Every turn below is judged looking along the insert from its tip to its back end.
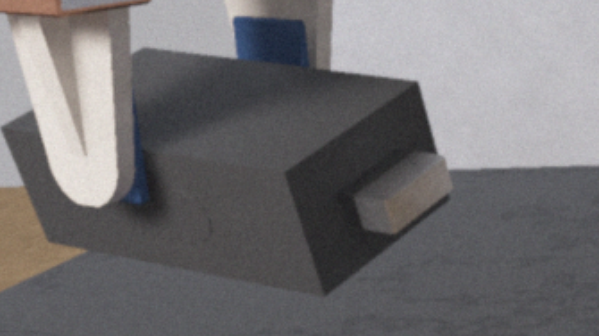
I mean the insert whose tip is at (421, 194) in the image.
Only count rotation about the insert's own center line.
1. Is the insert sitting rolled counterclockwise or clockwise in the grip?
Counterclockwise

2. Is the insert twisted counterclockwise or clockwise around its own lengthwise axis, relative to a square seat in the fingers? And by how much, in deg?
Counterclockwise, 16 degrees
